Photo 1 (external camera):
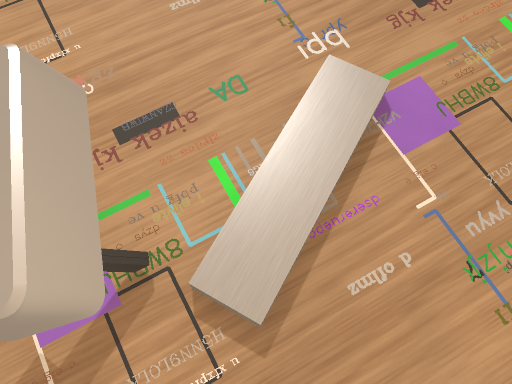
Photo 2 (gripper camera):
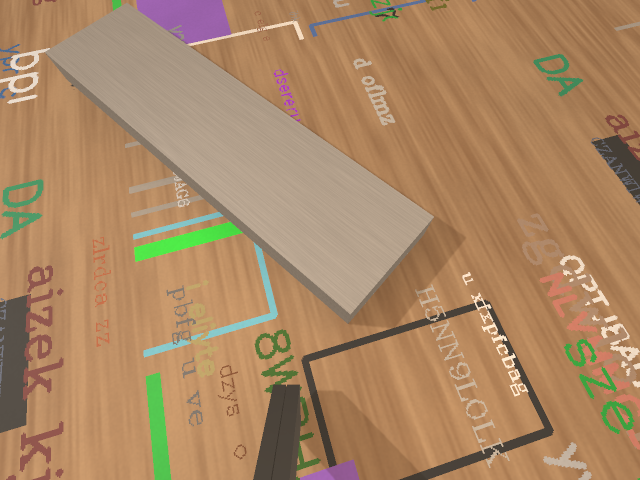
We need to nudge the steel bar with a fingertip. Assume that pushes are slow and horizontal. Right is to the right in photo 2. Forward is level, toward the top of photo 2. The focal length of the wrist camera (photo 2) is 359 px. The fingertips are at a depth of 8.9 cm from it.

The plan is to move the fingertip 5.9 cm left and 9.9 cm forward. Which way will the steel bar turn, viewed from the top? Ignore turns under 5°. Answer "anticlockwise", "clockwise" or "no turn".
clockwise

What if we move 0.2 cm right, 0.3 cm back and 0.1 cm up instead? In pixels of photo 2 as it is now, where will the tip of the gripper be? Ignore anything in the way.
(293, 416)

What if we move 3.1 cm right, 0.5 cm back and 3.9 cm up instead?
(477, 443)

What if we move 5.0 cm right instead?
(488, 401)
